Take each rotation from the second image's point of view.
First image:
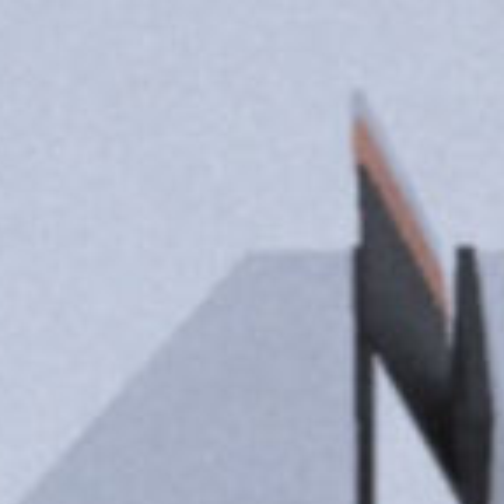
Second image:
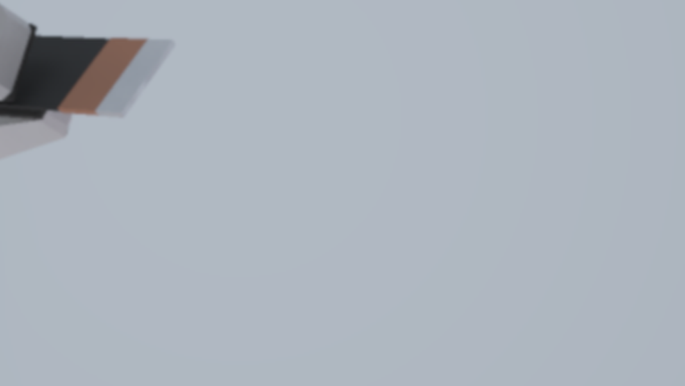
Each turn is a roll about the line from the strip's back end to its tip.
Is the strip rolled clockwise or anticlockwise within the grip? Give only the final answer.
Clockwise
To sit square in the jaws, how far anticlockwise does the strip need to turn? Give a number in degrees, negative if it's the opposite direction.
+24.9
